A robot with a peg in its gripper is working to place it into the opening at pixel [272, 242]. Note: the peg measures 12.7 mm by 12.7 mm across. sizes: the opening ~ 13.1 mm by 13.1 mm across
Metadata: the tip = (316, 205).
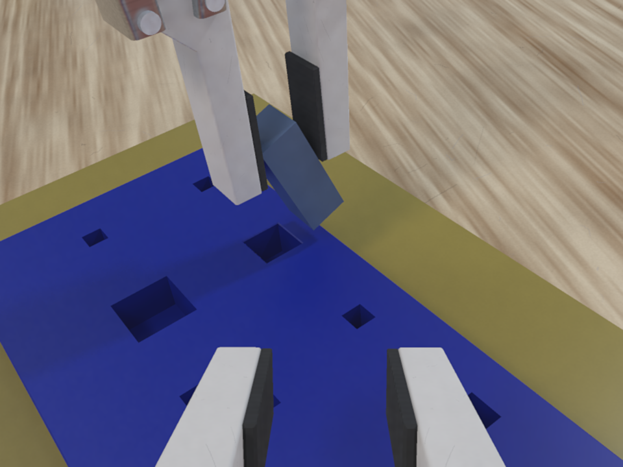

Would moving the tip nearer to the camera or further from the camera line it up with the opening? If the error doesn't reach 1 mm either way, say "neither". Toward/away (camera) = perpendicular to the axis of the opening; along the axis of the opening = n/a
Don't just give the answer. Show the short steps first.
Tip at (316, 205), opening at (272, 242)
Gap along the axis ≈ 8.9 mm
Pushed straight in, it lands at (318, 228)
Its miss has a component of 7.4 px further from the camera
Scale that way ≈ 2.09 px/mm
Offset = 7.4 / 2.09 = 3.5 mm
Answer: nearer
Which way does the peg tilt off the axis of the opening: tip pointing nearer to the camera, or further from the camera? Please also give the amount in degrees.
further, 12°
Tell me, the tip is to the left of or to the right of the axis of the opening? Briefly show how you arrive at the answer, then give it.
Tip at (316, 205), opening at (272, 242)
Gap along the axis ≈ 8.9 mm
Pushed straight in, it lands at (318, 228)
Its miss has a component of 47.8 px to the right
Scale that way ≈ 3.24 px/mm
Offset = 47.8 / 3.24 = 14.8 mm
Answer: right
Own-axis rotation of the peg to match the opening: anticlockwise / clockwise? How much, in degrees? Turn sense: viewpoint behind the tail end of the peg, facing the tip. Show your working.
Across its tip, its midline runs from (301, 220) to (331, 191)
Matched to the opening, that would run from (301, 220) to (330, 191)
So it's rolled about 1° clockwise
Answer: anticlockwise, 1°
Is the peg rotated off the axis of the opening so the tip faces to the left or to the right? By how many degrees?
right, 19°
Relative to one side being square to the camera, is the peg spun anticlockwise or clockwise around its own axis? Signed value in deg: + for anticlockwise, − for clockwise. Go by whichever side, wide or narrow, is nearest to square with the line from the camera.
14
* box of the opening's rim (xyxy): [243, 222, 301, 262]
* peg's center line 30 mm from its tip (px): (274, 143)
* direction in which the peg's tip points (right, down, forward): [0.38, 0.53, 0.76]
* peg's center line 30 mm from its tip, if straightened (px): (306, 120)
